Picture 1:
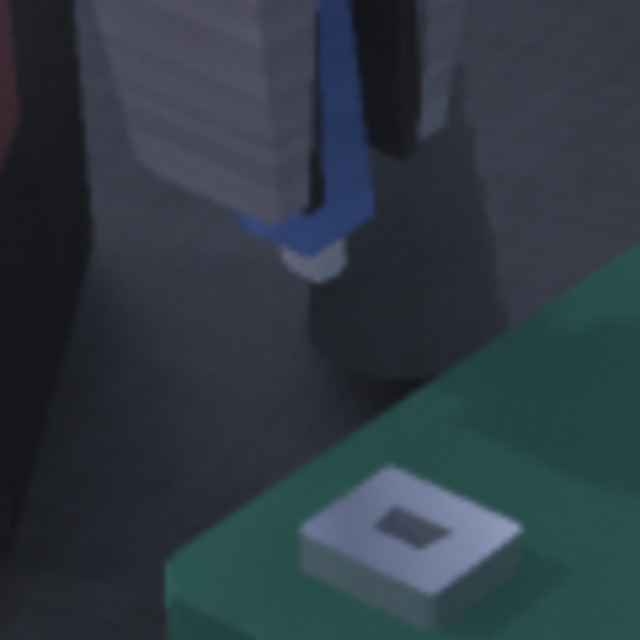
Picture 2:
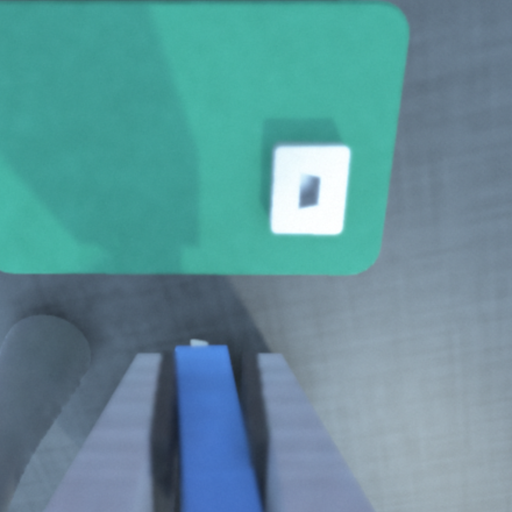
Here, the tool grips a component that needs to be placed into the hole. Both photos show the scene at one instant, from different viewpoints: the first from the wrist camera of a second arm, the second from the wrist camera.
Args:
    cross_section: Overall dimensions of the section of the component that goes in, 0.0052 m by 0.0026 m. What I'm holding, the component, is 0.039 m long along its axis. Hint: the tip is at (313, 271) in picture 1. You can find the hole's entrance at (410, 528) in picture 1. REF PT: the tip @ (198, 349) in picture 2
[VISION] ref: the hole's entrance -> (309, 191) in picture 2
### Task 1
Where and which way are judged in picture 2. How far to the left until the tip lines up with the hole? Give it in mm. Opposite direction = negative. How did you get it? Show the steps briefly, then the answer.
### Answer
Tip at (198, 349), hole at (309, 191)
Gap along the axis ≈ 5.3 mm
Pushed straight in, it lands at (199, 332)
Its miss has a component of 127.9 px to the left
Scale that way ≈ 6.29 px/mm
Offset = 127.9 / 6.29 = 20.3 mm
Final answer: -20.3

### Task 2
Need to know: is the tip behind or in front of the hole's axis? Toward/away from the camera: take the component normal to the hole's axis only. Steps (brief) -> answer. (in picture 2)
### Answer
Picture 2: tip at (198, 349), hole at (309, 191)
Picture 1: tip at (313, 271), hole at (410, 528)
Let g be the gap along the axis, d the offset away from picture 2's camera, and s the offset to the right in picture 2
s ≈ -20.3 mm
In picture 2 it looks 14.2 mm out along the axis: 0.33 g + 0.88 d + 0.34 s = 14.2
In picture 1 it looks 21.2 mm out along the axis: 0.81 g + 0.32 d - 0.49 s = 21.2
Solving: g = 5.2 mm, d = 22.0 mm
Final answer: Behind

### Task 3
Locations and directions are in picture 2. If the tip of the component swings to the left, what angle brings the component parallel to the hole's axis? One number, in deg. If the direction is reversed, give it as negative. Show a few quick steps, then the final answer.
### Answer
Tip at (198, 349)
30 mm back along its center line: (216, 501)
If it were straight, that would be at (189, 501)
The difference has a component of 26.4 px to the right
At about 8.99 px/mm, that's 26.4 / 8.99 = 2.9 mm
Its rear end leans asin(2.9 / 30) = 6° that way, so its tip points to the left
Final answer: -6

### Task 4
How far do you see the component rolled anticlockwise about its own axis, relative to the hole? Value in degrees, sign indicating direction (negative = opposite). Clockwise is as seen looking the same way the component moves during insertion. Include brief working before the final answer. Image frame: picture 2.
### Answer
Across its tip, its midline runs from (192, 349) to (204, 349)
Matched to the hole, that would run from (192, 350) to (204, 349)
So it's rolled about 2° clockwise
Final answer: -2
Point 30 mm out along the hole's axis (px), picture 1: (401, 180)
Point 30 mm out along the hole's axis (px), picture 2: (355, 279)
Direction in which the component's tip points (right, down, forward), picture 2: [-0.09, -0.41, 0.91]
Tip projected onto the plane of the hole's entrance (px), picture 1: (315, 325)

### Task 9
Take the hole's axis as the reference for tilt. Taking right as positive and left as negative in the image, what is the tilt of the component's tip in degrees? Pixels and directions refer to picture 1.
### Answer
4°
